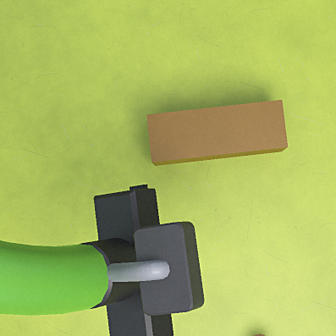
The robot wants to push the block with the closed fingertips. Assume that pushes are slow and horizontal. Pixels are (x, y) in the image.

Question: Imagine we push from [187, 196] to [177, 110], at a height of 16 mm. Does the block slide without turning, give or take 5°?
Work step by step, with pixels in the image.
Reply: In the image, it goes mostly up.
The center of mass is at [216, 133].
The push's line passes left of the center of mass.
Pushing up, left of the center of mass, turns it clockwise.
Answer: No.
